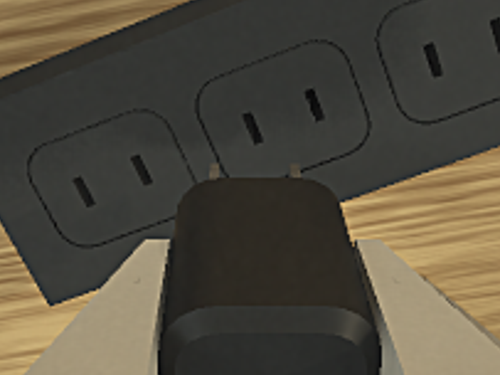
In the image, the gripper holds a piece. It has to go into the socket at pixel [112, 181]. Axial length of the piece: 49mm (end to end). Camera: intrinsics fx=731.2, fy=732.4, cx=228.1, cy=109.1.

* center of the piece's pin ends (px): (254, 179)
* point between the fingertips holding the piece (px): (261, 272)
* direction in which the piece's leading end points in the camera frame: [0.00, -0.36, 0.93]
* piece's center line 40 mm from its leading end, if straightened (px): (265, 338)
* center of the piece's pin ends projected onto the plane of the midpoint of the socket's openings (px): (250, 125)
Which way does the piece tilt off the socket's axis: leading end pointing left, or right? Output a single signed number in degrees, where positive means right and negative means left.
0
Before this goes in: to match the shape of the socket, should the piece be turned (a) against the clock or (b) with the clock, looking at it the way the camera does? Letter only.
a
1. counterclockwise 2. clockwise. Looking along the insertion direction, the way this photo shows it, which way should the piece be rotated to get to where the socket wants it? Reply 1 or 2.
1
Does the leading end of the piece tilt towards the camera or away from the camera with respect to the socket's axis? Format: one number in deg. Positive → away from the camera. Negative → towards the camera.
-1
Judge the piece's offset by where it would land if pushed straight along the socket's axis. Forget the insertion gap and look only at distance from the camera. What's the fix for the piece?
Move it away from the camera.
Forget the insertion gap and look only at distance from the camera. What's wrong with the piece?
Too close to the camera.
